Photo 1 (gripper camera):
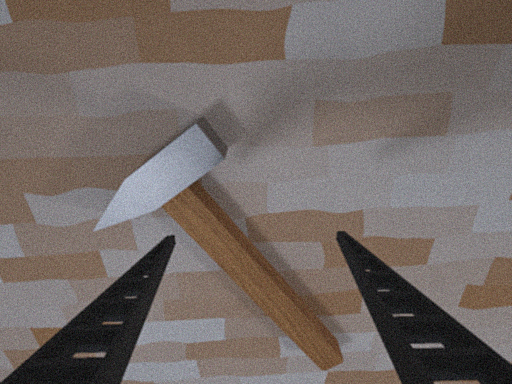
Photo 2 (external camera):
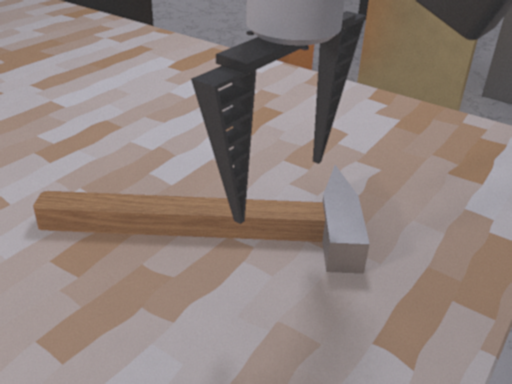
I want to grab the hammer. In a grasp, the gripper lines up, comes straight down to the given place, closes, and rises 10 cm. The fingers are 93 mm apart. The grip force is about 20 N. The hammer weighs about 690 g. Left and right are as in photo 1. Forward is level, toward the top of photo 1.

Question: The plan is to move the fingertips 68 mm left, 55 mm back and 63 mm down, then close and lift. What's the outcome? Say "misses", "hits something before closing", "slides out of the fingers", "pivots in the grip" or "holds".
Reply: hits something before closing
